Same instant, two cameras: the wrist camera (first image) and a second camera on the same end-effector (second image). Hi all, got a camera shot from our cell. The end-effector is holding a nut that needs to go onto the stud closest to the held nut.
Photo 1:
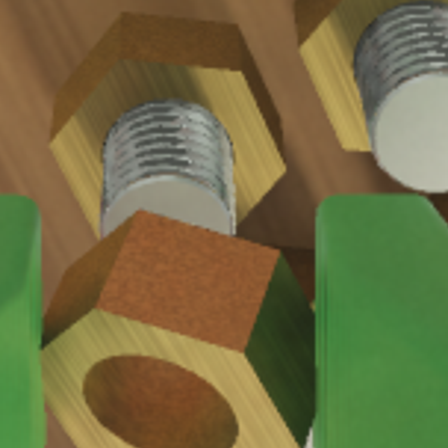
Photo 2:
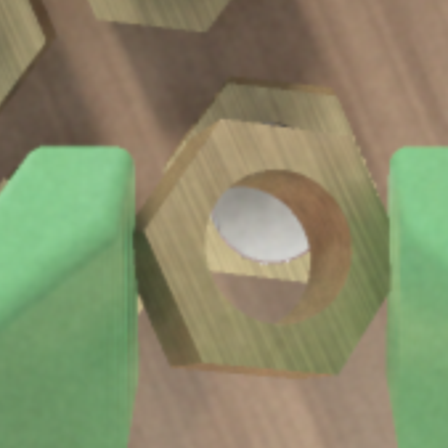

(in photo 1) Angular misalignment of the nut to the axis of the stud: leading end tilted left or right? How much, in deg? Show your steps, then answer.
Leading end at (200, 306)
10 mm back along its center line: (160, 407)
If it were straight, that would be at (201, 384)
The difference has a component of 41.3 px left
At about 13.49 px/mm, that's 41.3 / 13.49 = 3.1 mm
Its back end leans asin(3.1 / 10) = 18° that way, so its leading end points right
Answer: Right, 18 degrees

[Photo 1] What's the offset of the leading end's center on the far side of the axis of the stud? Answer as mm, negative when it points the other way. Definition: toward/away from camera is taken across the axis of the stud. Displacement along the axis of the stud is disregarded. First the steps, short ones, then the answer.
Leading end at (200, 306), stud at (167, 235)
Gap along the axis ≈ 14.4 mm
Pushed straight on, it lands at (198, 210)
Its miss has a component of 25.0 px toward the camera
Scale that way ≈ 10.0 px/mm
Offset = 25.0 / 10.0 = 2.5 mm
Answer: -2.5

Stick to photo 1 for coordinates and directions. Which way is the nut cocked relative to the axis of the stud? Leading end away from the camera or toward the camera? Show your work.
Leading end at (200, 306)
10 mm back along its center line: (160, 407)
If it were straight, that would be at (201, 384)
The difference has a component of 29.7 px away from the camera
At about 11.01 px/mm, that's 29.7 / 11.01 = 2.7 mm
Its back end leans asin(2.7 / 10) = 16° that way, so its leading end points toward the camera
Answer: Toward

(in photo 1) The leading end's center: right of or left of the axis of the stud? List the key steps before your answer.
Leading end at (200, 306), stud at (167, 235)
Gap along the axis ≈ 14.4 mm
Pushed straight on, it lands at (198, 210)
Its miss has a component of 30.9 px right
Scale that way ≈ 11.65 px/mm
Offset = 30.9 / 11.65 = 2.7 mm
Answer: Right
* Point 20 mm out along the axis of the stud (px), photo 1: (166, 376)
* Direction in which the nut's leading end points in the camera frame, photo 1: [0.31, -0.65, 0.69]
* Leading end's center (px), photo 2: (241, 258)
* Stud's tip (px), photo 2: (271, 203)
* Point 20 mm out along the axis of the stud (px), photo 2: (273, 241)
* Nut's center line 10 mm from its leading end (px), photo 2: (278, 246)
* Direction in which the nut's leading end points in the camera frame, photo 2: [-0.29, 0.23, 0.93]
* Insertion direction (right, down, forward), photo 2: [0.01, -0.04, 1.00]
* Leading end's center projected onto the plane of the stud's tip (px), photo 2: (243, 230)
